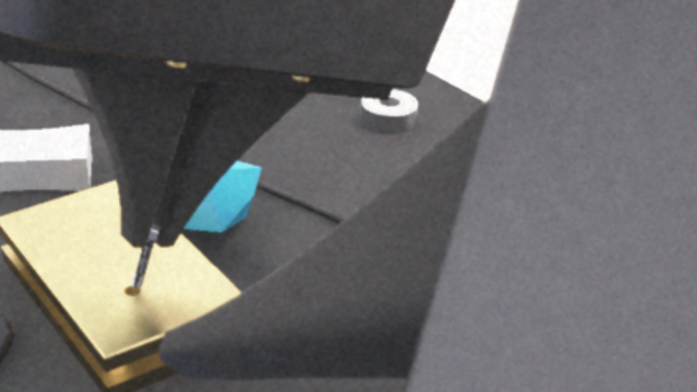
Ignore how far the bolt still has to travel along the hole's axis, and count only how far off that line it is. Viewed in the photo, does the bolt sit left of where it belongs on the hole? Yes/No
No

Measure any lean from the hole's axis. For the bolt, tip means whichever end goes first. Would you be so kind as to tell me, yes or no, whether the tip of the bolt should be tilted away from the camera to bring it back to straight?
Yes

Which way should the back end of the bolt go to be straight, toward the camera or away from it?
Toward the camera, by 9°.

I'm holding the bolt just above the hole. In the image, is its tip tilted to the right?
No

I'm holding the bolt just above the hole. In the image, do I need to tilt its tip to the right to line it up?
Yes
